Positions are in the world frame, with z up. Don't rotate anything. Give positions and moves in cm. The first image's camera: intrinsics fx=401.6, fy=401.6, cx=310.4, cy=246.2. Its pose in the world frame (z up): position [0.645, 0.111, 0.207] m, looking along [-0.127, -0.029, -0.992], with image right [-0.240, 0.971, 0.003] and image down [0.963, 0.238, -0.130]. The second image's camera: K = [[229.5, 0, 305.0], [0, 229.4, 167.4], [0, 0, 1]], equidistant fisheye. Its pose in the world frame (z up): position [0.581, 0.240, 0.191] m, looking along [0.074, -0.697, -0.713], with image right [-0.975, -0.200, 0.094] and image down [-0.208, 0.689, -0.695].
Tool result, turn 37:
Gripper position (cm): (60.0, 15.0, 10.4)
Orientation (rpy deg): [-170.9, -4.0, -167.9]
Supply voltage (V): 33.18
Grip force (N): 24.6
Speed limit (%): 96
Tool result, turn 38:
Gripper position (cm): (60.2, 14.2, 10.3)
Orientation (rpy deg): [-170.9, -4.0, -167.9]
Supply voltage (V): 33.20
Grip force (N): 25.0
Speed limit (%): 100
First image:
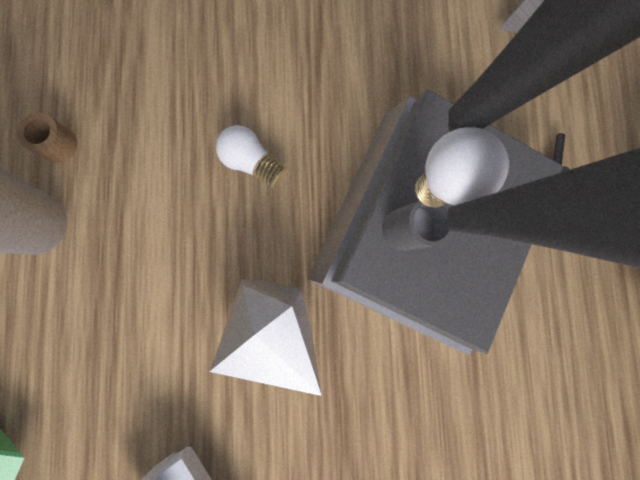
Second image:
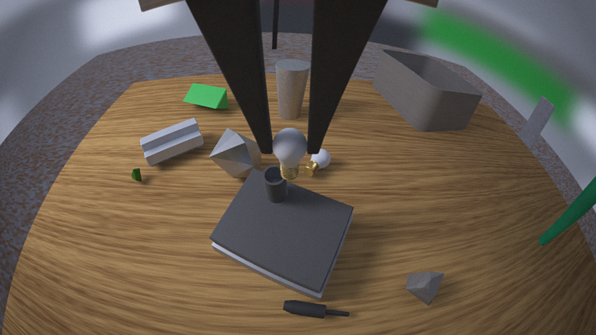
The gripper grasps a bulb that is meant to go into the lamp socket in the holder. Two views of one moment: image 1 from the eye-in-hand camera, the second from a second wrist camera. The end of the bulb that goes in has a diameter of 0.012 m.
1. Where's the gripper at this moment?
(60.2, 14.2, 10.3)
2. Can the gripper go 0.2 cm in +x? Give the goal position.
(60.4, 14.2, 10.3)
